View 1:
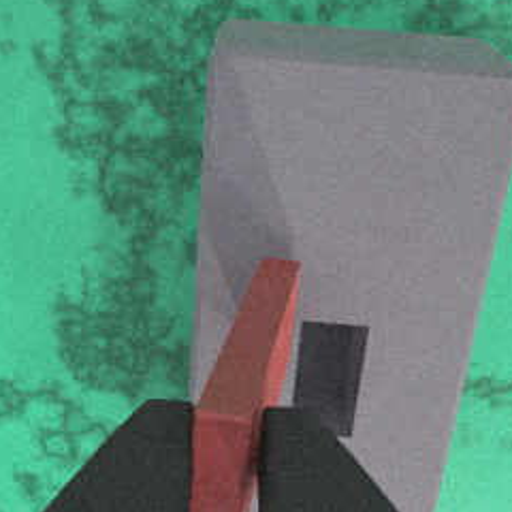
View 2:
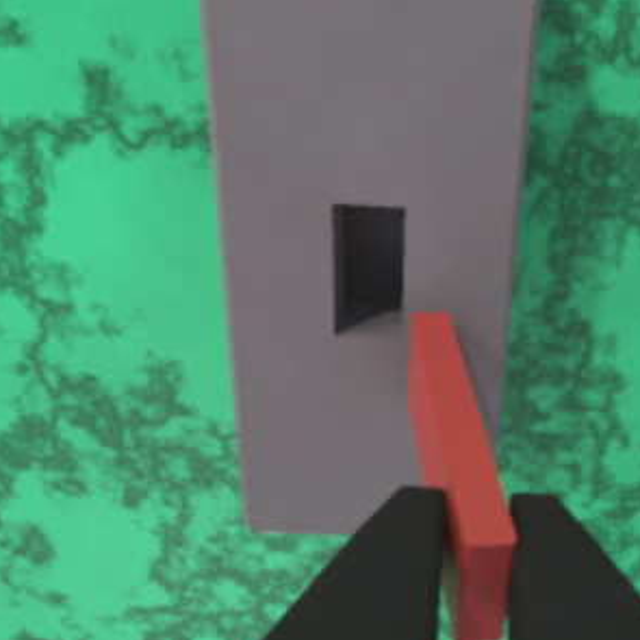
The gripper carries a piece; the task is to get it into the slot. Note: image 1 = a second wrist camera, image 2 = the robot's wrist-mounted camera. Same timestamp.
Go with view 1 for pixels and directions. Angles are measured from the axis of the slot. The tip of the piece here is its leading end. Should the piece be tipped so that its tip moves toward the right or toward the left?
Its tip should move toward the left.

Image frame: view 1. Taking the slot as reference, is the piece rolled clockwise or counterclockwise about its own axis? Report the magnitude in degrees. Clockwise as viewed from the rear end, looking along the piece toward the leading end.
0°

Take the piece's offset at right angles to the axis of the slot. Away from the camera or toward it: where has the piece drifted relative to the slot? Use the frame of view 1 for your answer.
Toward it

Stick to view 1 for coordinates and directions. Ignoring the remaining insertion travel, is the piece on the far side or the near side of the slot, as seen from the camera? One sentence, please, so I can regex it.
It is on the near side.

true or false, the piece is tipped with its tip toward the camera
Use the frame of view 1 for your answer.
false
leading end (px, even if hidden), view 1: [276, 308]
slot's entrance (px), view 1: [327, 381]
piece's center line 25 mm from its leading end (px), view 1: [259, 359]
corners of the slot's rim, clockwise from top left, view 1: [301, 320], [369, 326], [351, 438], [288, 433]
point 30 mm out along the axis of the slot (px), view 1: [337, 467]
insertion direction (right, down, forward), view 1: [0.04, -0.48, 0.88]
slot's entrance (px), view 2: [368, 274]
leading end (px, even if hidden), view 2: [427, 357]
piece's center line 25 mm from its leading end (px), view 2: [444, 428]
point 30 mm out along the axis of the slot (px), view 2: [355, 339]
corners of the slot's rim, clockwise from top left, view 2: [332, 203], [405, 207], [401, 339], [334, 336]
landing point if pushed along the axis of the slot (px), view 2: [427, 354]
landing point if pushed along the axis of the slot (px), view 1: [276, 305]
